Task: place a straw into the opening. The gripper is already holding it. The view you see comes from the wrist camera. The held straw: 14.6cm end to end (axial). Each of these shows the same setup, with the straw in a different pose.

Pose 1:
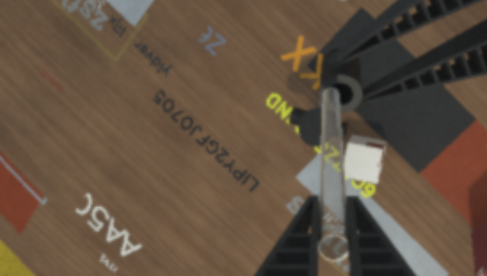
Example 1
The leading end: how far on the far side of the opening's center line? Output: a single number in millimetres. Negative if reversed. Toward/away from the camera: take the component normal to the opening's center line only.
-3.1
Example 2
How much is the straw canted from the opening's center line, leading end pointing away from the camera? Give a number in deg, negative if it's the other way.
12
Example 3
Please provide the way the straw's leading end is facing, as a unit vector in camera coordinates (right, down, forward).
[-0.01, -0.49, 0.87]

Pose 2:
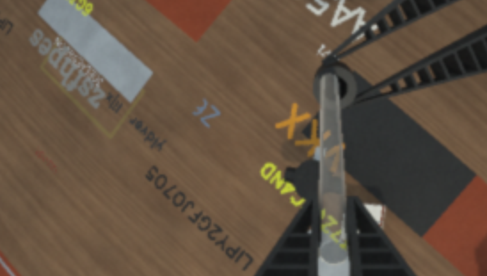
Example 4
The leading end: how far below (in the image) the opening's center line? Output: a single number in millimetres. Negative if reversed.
-4.0
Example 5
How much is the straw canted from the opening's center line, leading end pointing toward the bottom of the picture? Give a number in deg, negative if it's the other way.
-11
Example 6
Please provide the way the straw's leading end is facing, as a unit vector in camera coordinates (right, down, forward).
[-0.01, -0.54, 0.84]

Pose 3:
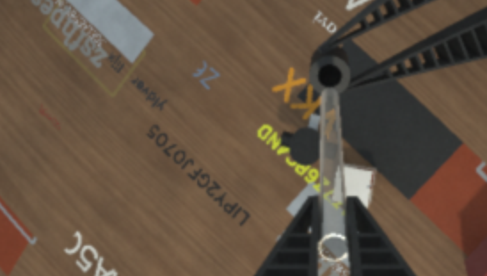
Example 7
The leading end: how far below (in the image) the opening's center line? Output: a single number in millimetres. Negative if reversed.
4.4
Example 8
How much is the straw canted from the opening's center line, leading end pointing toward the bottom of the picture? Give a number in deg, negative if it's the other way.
0
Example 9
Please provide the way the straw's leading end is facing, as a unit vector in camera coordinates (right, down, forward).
[-0.01, -0.49, 0.87]

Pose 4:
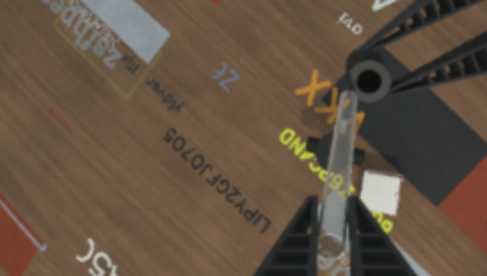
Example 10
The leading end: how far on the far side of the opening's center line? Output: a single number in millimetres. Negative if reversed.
4.7
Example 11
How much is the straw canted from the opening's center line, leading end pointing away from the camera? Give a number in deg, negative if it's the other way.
1
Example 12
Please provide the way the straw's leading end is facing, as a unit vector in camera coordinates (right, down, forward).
[0.06, -0.48, 0.87]

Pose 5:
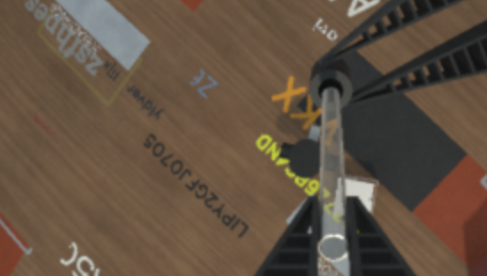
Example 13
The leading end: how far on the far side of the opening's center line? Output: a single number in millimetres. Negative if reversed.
0.0
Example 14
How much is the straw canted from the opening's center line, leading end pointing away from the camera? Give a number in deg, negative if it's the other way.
0
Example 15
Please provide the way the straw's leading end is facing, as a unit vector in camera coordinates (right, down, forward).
[-0.01, -0.49, 0.87]

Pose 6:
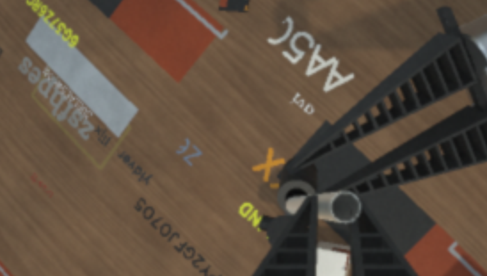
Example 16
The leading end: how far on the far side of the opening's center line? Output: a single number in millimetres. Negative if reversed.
-9.1
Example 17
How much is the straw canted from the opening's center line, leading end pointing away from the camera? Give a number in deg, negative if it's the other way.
28
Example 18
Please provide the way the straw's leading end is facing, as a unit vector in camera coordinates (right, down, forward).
[-0.16, -0.04, 0.99]

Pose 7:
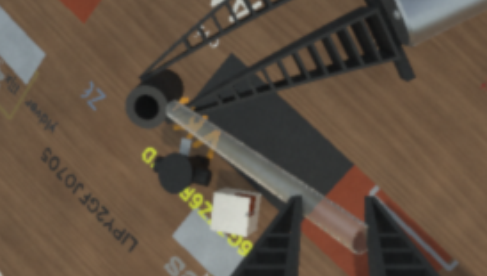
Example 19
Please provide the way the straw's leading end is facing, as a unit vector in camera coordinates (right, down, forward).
[-0.58, -0.41, 0.71]

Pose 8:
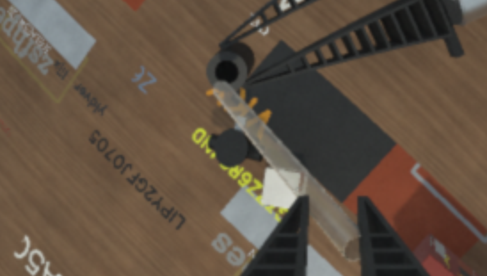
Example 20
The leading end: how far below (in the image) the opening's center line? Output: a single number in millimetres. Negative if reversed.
2.0
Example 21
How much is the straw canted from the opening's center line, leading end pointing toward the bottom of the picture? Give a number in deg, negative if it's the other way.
-5
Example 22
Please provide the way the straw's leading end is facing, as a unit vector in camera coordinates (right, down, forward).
[-0.41, -0.50, 0.76]
